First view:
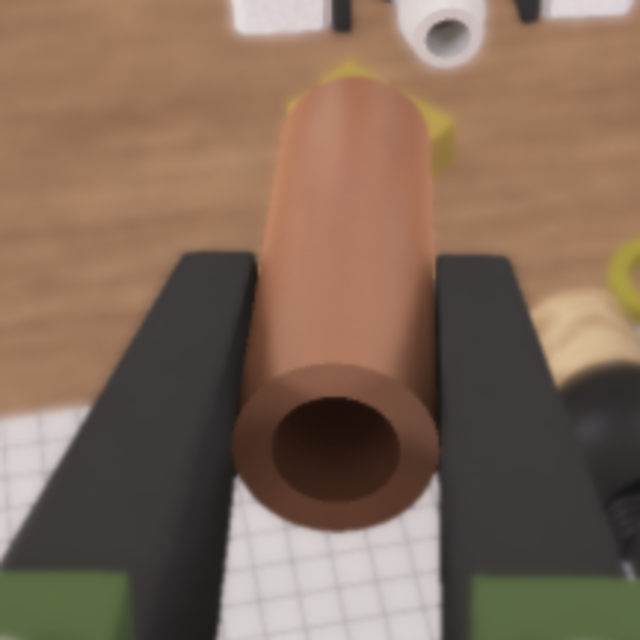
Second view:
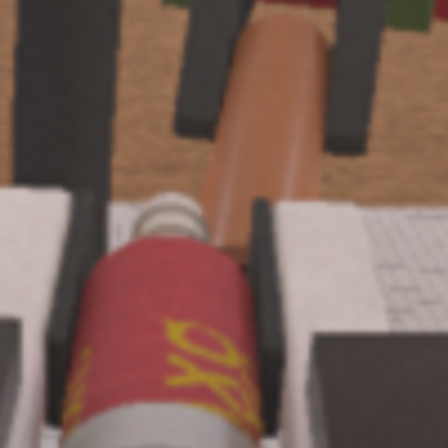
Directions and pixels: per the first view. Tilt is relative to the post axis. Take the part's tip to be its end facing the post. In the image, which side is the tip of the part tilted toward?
Right

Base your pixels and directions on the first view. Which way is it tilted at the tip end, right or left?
right

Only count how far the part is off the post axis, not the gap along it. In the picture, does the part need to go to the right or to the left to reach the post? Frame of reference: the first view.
It needs to go to the right.

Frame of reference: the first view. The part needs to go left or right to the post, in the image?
Right

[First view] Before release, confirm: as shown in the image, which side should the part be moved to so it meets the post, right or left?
Right

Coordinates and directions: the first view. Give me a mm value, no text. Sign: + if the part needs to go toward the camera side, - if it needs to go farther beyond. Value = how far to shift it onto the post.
8

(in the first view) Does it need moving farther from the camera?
No.

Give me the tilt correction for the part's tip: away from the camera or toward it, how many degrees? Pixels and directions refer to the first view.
Toward the camera, 14°
